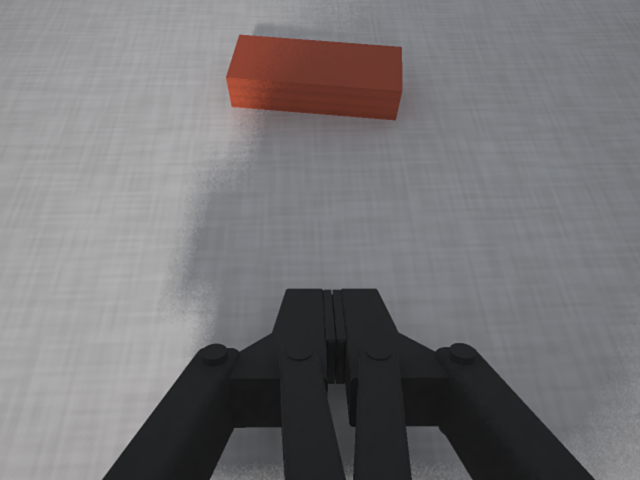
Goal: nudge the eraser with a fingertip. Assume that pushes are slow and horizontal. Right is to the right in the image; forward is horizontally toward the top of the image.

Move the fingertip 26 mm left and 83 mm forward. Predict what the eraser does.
It slides, and turns clockwise by about 25° (seen from above).

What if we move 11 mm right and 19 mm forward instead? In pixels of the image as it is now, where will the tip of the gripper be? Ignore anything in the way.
[369, 242]

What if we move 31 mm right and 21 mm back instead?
[473, 397]

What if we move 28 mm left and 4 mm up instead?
[214, 300]
